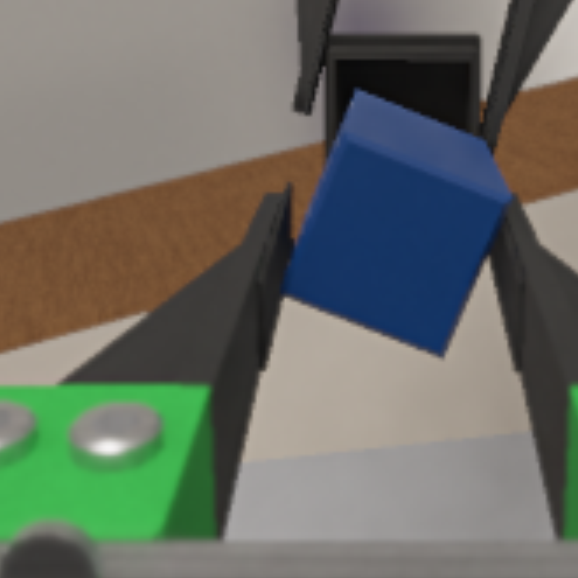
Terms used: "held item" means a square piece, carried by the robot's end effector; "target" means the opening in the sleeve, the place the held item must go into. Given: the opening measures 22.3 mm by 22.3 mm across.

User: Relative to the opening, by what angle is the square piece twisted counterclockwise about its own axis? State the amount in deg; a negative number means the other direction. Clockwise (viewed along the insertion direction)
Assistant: -22

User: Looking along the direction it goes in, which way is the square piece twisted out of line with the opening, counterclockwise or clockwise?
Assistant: It's twisted 22° clockwise out of line.

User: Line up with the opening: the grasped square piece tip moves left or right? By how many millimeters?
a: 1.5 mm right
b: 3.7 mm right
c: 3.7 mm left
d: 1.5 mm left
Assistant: a

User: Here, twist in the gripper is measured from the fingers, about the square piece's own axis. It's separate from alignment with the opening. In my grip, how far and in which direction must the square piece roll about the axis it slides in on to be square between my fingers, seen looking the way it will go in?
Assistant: 22° counterclockwise

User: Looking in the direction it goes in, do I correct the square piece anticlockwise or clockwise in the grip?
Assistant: anticlockwise

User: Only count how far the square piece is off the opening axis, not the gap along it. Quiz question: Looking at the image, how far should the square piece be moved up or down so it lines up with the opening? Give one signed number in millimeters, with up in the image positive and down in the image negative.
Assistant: +3.6 mm

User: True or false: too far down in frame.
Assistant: True

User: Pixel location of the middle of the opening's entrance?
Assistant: (403, 128)

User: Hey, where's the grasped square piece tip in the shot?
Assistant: (394, 177)

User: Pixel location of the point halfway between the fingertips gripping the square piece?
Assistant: (390, 220)

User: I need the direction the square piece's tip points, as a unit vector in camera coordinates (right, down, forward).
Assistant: [0.00, -0.13, 0.99]

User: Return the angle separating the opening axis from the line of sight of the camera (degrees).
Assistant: 9

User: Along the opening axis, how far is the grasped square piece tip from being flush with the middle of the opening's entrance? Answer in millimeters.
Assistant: Unclear when looking along the axis: about 19 to 38 mm. A look from the side would help.

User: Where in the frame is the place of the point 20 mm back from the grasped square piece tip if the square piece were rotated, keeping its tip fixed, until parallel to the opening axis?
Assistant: (394, 208)

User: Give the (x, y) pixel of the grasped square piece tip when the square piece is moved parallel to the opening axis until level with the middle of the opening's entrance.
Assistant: (394, 150)
